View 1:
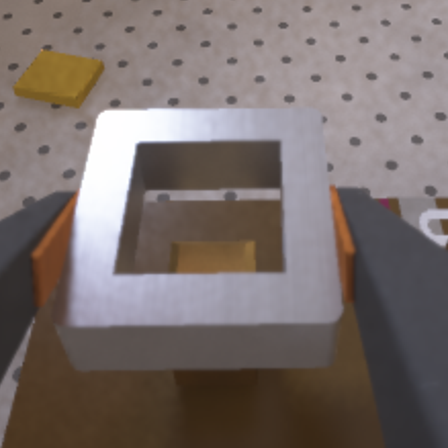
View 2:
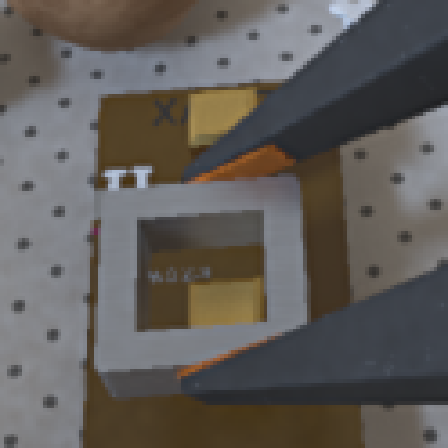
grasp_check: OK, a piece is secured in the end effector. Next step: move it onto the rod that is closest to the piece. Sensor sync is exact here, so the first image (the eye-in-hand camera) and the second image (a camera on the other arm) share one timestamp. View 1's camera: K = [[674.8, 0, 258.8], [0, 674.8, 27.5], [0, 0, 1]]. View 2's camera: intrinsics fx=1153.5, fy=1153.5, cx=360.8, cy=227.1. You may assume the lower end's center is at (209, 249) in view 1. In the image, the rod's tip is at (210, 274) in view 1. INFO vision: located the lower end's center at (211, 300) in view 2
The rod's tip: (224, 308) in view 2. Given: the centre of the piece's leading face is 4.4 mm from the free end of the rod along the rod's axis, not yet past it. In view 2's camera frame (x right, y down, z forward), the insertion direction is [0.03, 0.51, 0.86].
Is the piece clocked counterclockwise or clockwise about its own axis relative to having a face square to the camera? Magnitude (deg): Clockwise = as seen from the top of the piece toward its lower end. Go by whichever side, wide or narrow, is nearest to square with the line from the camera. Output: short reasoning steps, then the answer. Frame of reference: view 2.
Across its lower end, its midline runs from (113, 308) to (308, 292)
Square to the camera, that would run from (115, 331) to (304, 270)
So it's rolled about 15° clockwise
So: 15° clockwise

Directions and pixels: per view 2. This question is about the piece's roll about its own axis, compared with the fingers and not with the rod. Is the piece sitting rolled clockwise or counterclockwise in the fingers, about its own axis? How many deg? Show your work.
Across its lower end, its midline runs from (113, 308) to (308, 292)
Square in the fingers, that would run from (113, 308) to (308, 292)
So it's rolled about 0°
So: 0°

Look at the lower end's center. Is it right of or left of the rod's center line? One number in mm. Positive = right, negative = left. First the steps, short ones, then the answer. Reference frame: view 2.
Lower end at (211, 300), rod at (224, 308)
Gap along the axis ≈ 4.4 mm
Pushed straight on, it lands at (213, 309)
Its miss has a component of 10.6 px left
Scale that way ≈ 4.38 px/mm
Offset = 10.6 / 4.38 = 2.4 mm
So: -2.4

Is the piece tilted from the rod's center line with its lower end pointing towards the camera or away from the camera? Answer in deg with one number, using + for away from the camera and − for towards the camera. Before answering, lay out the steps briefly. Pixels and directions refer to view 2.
Lower end at (211, 300)
10 mm back along its center line: (204, 280)
If it were straight, that would be at (204, 280)
The difference has a component of 0.0 px towards the camera
At about 3.96 px/mm, that's 0.0 / 3.96 = 0.0 mm
Its top leans asin(0.0 / 10) = 0° that way
So: 0
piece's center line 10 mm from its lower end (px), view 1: (206, 218)
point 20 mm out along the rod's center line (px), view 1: (204, 211)
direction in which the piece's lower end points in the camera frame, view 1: [0.01, 0.77, 0.64]
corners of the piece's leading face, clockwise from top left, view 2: (116, 225), (303, 209), (314, 383), (109, 400)
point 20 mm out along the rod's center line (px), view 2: (212, 266)
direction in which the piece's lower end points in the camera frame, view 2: [0.03, 0.51, 0.86]
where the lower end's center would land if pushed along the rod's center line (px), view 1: (210, 262)
